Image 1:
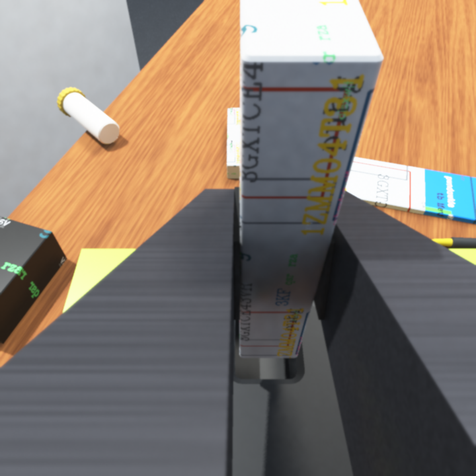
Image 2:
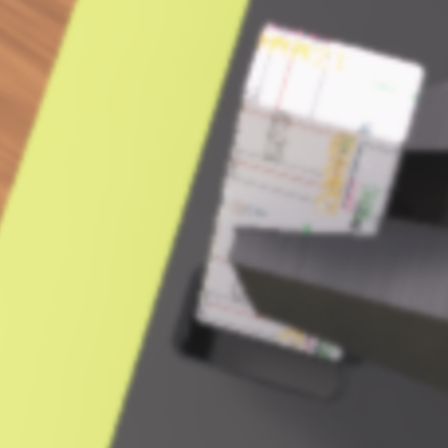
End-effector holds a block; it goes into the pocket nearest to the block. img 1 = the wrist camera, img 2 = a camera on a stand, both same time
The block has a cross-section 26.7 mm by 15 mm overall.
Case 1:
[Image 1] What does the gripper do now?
It's lined up and straight, so guide it straight in.
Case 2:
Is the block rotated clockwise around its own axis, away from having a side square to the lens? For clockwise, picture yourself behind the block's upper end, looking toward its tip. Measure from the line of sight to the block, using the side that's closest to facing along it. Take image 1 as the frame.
No
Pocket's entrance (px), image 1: (264, 327)
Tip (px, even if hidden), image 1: (266, 312)
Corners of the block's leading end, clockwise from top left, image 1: (240, 273), (288, 273), (295, 356), (241, 356)
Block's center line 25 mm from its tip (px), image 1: (272, 259)
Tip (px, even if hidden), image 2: (277, 305)
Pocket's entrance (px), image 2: (268, 331)
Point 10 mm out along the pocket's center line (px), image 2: (274, 307)
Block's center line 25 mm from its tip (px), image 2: (294, 241)
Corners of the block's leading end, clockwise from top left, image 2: (219, 253), (355, 293), (337, 358), (199, 318)
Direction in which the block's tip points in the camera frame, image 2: [0.02, 0.54, 0.84]
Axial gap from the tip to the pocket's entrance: 10.7 mm
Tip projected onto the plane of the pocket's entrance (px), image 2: (271, 332)
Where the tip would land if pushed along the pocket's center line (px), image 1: (264, 329)
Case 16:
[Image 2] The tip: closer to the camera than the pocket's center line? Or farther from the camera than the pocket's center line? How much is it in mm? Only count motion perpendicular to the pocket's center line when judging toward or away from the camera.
0.0 mm
